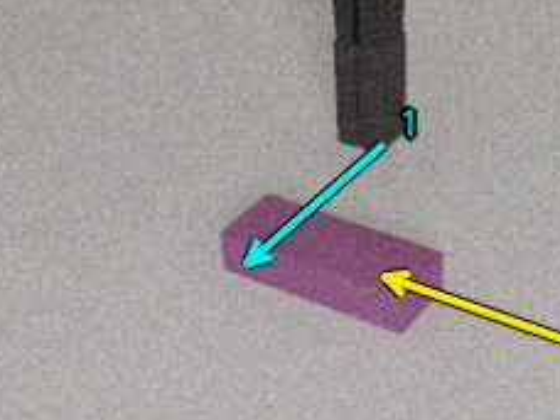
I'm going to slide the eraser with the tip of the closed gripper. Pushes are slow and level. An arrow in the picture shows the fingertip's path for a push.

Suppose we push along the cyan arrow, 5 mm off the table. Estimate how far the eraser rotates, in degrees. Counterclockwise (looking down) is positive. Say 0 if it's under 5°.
47
